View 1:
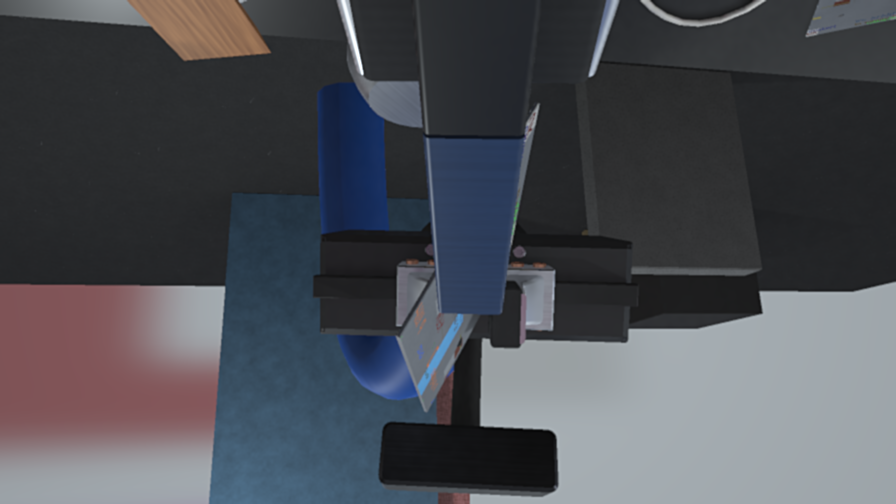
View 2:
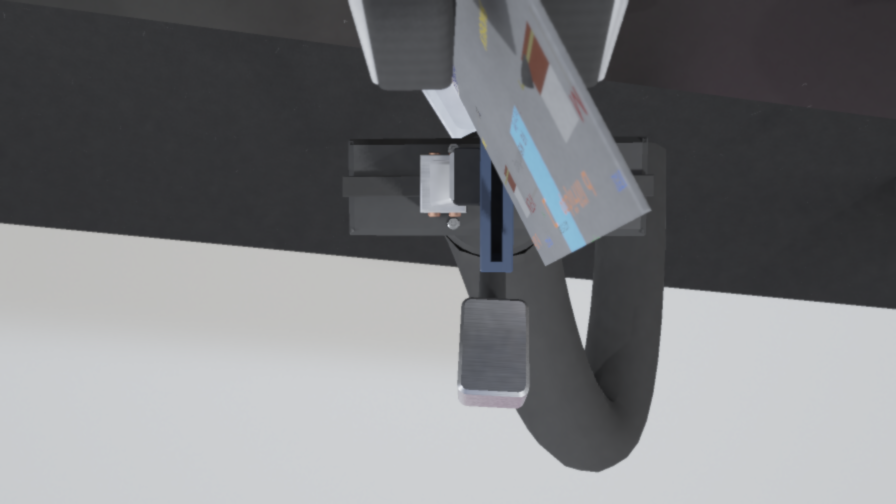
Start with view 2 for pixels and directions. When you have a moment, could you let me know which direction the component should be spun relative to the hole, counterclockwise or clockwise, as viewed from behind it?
Clockwise
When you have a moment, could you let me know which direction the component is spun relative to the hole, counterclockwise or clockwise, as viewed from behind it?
Counterclockwise
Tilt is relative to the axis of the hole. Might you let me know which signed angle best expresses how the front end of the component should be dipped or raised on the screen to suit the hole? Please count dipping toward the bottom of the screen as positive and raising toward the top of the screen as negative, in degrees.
-8.0°
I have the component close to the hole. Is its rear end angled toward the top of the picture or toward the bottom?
Top
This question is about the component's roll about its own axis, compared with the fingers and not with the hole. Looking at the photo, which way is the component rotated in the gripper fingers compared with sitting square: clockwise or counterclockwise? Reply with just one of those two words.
counterclockwise
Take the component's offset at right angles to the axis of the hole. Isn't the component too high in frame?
No
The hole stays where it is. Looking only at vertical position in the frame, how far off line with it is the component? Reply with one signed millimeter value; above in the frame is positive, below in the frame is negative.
-3.8 mm
